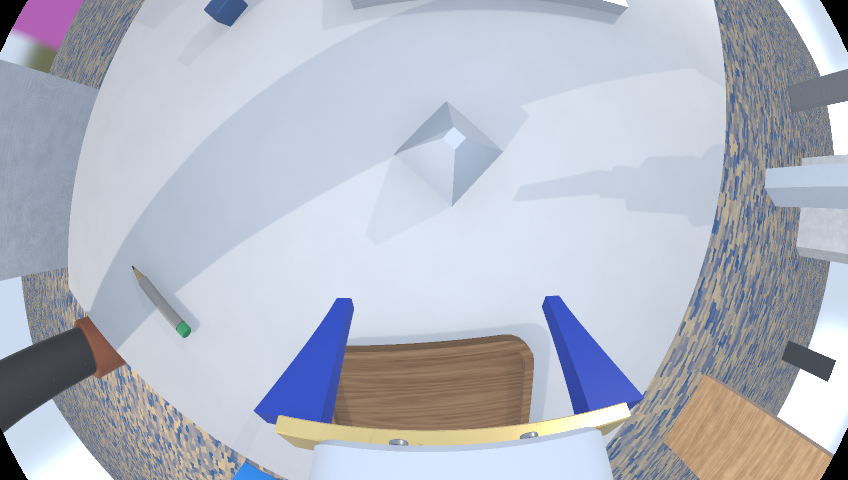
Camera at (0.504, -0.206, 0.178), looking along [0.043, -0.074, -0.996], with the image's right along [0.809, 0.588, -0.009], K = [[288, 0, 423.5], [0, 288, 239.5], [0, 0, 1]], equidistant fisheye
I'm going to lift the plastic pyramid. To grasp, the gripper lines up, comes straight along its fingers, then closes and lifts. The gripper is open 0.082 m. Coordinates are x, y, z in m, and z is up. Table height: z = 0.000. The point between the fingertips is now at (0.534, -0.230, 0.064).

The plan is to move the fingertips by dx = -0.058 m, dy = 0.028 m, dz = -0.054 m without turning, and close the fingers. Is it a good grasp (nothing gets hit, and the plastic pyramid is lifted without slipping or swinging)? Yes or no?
No

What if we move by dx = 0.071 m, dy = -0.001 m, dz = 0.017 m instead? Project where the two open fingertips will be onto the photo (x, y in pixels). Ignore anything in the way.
(488, 410) and (642, 381)

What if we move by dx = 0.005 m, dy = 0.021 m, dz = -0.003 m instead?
(391, 268) and (575, 266)
